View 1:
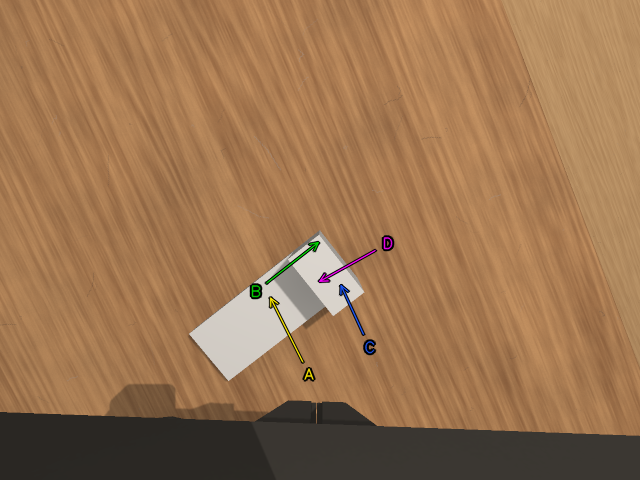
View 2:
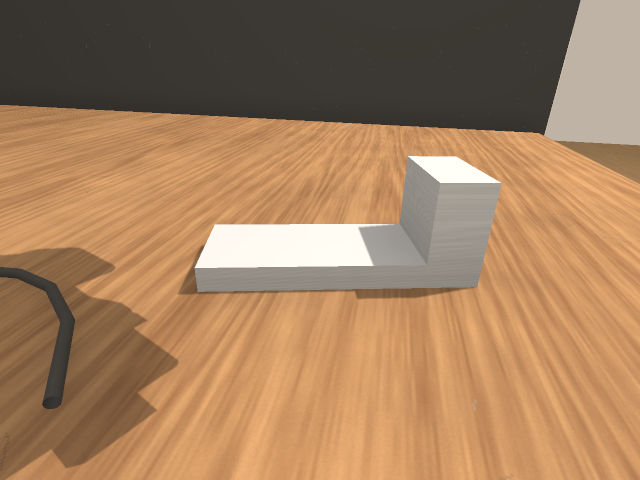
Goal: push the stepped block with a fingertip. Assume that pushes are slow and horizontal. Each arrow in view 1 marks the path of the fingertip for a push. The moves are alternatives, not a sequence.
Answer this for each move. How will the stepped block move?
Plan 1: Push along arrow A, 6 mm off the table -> It slides, and turns clockwise by about 30° (seen from above).
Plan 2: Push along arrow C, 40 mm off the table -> It slides, and turns counterclockwise by about 15° (seen from above).
